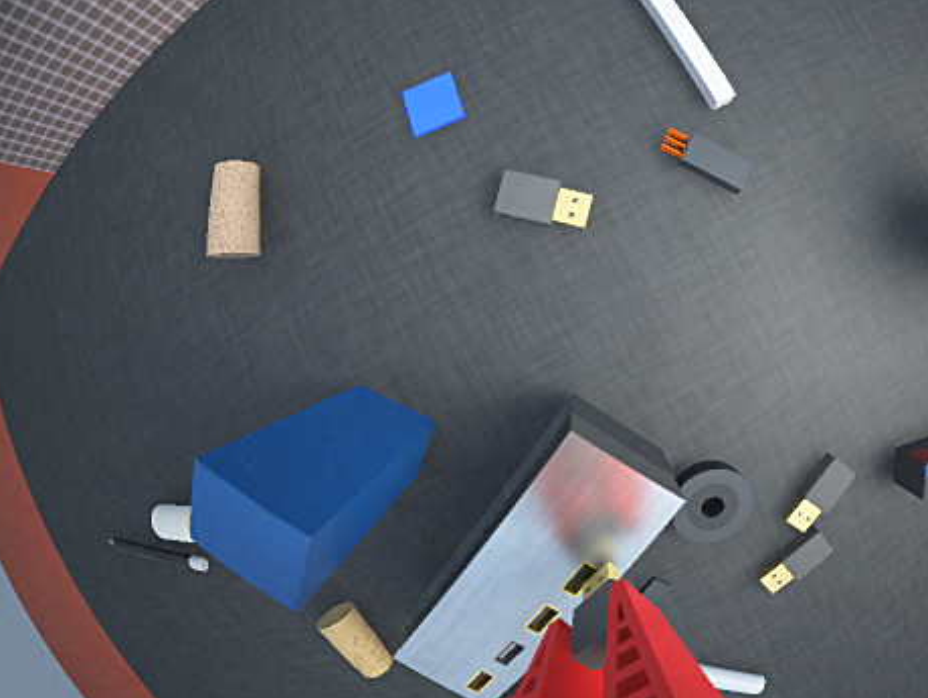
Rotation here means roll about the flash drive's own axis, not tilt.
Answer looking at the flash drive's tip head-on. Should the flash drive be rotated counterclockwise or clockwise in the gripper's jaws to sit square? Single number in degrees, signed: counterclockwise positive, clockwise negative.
9
